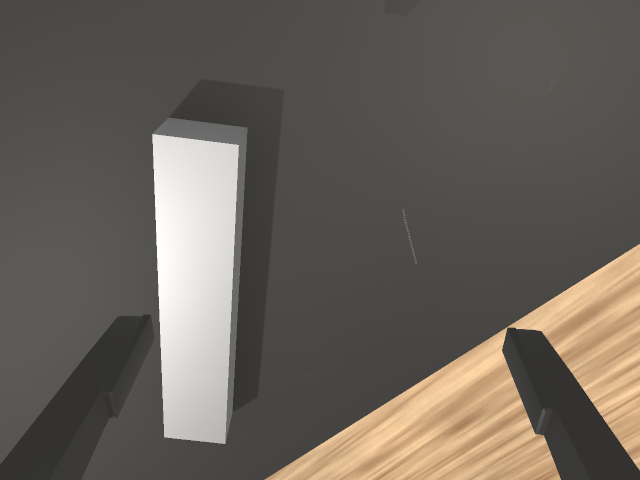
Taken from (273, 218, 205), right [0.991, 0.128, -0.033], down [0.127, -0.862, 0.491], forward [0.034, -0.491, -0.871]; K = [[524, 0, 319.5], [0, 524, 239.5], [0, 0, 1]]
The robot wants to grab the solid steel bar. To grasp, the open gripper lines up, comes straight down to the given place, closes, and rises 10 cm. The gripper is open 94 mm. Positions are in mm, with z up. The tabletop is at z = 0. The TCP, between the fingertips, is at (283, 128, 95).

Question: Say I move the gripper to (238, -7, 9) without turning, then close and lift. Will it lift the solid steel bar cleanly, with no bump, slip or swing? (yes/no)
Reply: no

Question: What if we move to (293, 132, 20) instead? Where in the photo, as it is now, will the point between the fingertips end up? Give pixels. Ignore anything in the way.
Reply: (358, 204)

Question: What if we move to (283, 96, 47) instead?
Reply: (318, 316)

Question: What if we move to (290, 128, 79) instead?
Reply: (351, 300)

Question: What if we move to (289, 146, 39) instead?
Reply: (355, 189)
